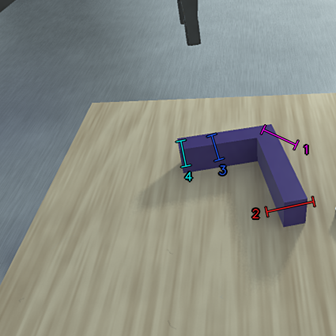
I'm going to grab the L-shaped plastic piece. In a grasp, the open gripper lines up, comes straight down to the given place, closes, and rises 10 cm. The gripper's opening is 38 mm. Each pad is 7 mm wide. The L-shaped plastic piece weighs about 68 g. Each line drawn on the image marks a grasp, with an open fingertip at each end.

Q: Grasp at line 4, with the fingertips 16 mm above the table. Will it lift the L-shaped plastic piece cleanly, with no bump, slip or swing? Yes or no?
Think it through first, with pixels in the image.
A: Open fingertips: [180, 140] and [185, 166]
Way in: clear.
The fingers overlap it by 9 mm from their tips.
Width at the pads: 16 mm
Once gripped, the pads press on it head-on.
Weight: about 68 g
Center of mass: [252, 162], 62 mm horizontally from the middle of where it's gripped
The pads can hold that.
Answer: Yes
